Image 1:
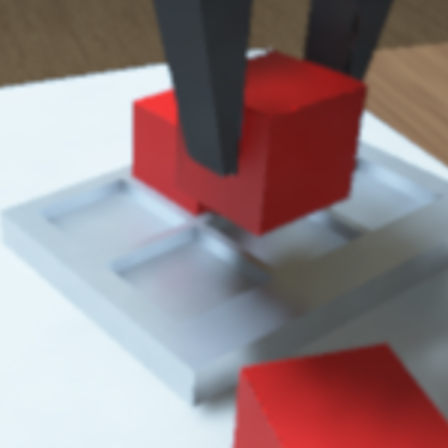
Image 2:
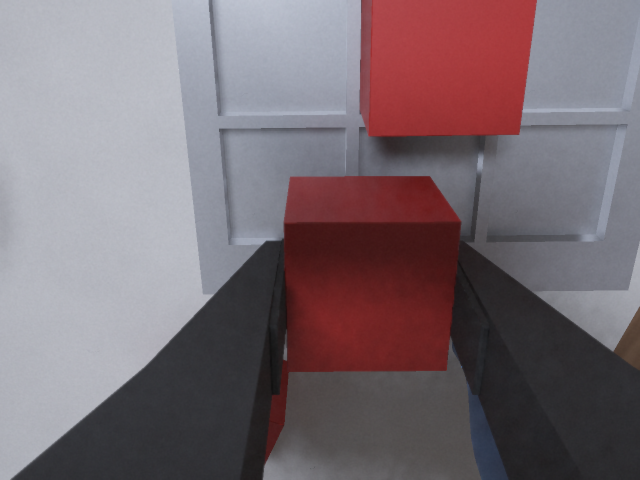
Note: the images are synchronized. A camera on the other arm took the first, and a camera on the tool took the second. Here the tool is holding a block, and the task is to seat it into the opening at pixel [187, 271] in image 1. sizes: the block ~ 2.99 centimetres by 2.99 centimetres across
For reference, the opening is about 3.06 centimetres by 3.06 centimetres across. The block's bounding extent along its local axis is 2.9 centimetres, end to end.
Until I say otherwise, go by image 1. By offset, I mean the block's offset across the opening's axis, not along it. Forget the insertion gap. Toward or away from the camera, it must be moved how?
Toward the camera
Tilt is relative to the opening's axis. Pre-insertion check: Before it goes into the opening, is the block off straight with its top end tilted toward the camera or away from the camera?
Its top end is tilted 1.5° away from the camera.
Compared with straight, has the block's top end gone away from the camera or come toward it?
Away
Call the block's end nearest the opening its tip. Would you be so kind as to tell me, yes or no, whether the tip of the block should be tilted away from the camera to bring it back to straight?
Yes
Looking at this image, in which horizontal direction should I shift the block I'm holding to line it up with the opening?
To the left.
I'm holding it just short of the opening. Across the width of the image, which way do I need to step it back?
To the left.
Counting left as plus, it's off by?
-16.5 mm
